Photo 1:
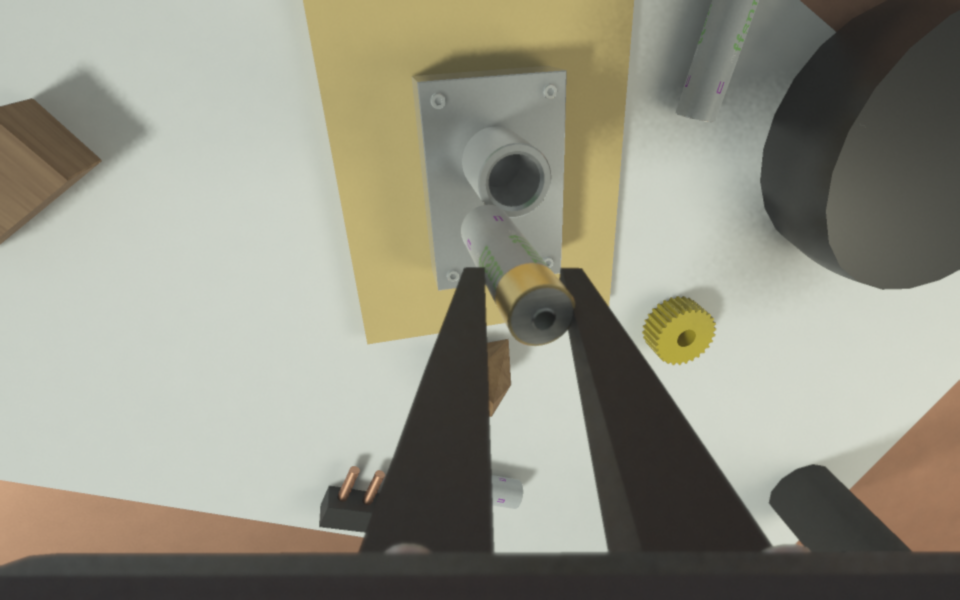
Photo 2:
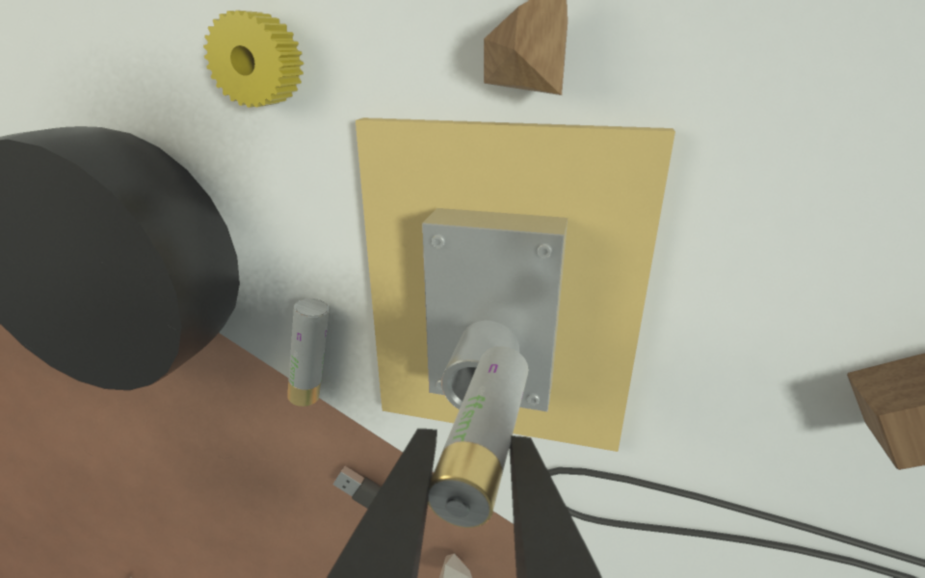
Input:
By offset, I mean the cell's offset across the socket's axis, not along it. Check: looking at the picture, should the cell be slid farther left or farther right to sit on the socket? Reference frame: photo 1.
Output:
Farther right
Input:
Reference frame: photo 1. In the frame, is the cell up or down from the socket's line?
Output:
It's down from the line in the frame.
